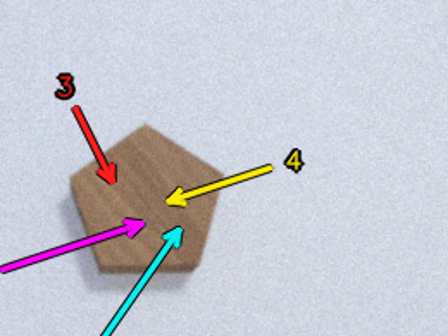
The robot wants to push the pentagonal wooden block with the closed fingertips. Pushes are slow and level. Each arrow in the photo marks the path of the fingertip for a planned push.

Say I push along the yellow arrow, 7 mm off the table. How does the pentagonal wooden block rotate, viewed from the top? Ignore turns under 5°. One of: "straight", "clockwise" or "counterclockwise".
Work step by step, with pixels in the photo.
The push goes from (270, 168) to (169, 201).
In the photo, it goes mostly left.
The center of mass is at (145, 206).
The push's line passes through the center of mass.
Pushing left, through the center of mass, slides it with almost no turn.
Answer: straight
